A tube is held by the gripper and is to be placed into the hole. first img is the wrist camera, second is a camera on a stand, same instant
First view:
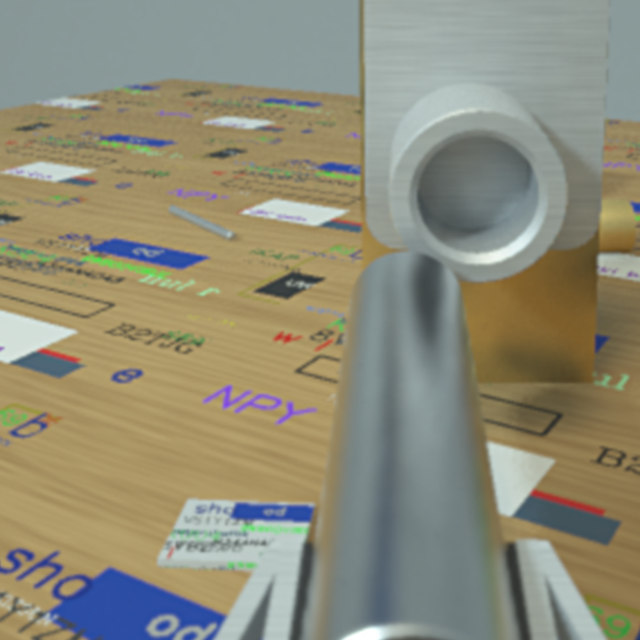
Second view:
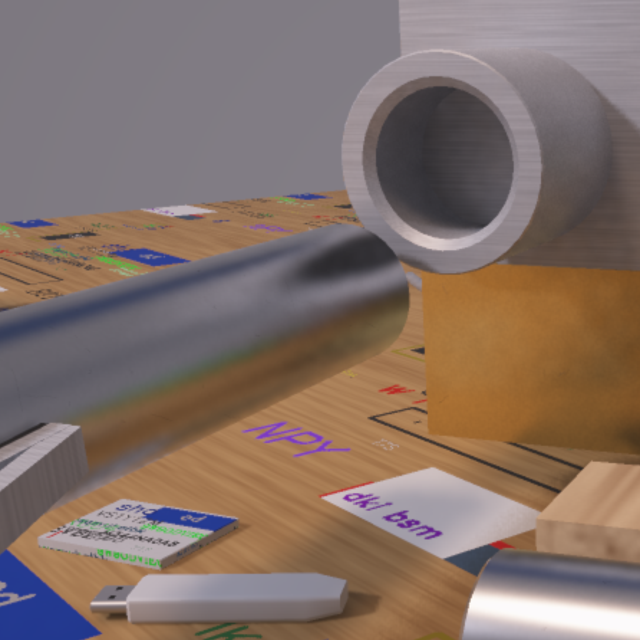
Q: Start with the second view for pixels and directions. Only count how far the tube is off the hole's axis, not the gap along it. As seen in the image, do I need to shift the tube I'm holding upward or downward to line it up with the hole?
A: upward

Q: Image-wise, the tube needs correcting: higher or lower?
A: Higher

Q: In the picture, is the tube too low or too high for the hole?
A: It's too low in the picture.

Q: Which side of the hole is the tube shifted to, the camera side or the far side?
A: The far side, 24.5 mm.

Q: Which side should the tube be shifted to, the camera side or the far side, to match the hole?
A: The camera side, 24.5 mm.

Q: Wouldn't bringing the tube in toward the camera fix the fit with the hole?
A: Yes
